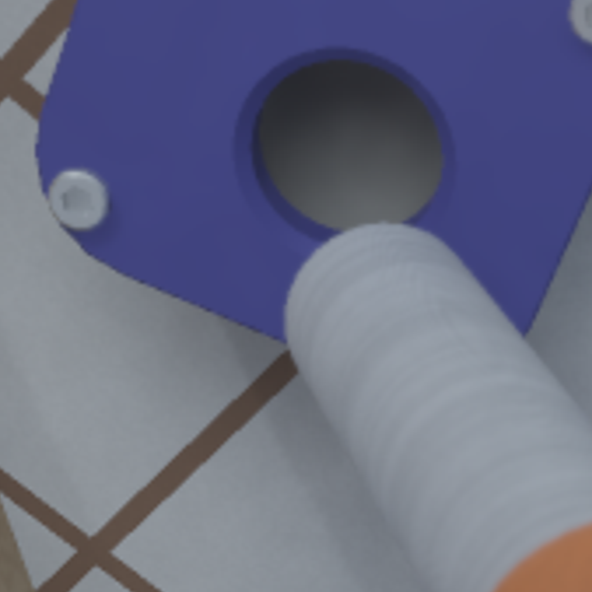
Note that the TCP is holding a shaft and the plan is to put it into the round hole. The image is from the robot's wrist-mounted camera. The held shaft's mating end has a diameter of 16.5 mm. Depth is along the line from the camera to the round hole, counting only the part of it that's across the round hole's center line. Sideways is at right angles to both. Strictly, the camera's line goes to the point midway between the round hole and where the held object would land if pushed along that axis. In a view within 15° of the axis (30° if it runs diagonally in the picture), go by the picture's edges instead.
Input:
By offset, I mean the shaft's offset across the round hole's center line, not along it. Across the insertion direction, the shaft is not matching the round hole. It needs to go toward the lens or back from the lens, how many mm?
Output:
Toward the lens, 7.4 mm.
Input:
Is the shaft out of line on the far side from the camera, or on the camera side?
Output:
On the far side from the camera, 7.4 mm.
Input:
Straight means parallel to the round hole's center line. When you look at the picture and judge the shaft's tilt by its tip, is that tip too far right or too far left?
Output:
The tip is too far left.
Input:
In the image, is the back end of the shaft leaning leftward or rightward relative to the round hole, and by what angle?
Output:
Rightward, 18.1°
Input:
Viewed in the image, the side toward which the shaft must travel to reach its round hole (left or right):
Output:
Left
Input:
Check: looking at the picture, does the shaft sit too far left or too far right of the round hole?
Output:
Too far right
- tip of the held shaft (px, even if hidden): (378, 312)
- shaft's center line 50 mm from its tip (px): (543, 556)
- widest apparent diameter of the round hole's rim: 198 px
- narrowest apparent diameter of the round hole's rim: 182 px
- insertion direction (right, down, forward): [0.00, -0.49, 0.87]
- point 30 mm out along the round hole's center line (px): (291, 273)
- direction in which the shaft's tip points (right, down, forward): [-0.34, -0.47, 0.82]
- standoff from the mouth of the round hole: 11.2 mm
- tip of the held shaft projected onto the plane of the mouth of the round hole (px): (393, 269)
